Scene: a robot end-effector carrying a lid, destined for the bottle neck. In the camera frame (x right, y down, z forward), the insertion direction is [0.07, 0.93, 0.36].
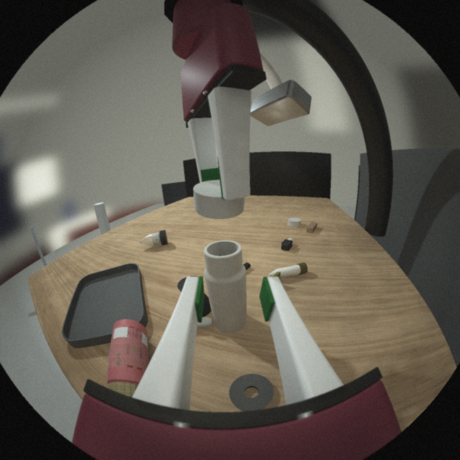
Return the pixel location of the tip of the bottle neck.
[222, 248]
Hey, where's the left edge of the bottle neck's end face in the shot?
[204, 249]
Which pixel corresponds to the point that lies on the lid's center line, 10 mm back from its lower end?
[219, 194]
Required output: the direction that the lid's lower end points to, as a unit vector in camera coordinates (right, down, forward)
[-0.04, 0.83, 0.55]
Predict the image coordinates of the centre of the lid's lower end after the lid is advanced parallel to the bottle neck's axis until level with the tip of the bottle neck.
[223, 248]
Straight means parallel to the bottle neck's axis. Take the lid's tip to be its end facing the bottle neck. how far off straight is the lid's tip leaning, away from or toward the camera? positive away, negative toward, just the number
+13°
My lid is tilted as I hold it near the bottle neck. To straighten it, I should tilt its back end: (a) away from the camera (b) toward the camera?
a
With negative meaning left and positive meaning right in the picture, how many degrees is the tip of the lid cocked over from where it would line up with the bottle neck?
-5°
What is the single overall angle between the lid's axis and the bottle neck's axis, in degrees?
14
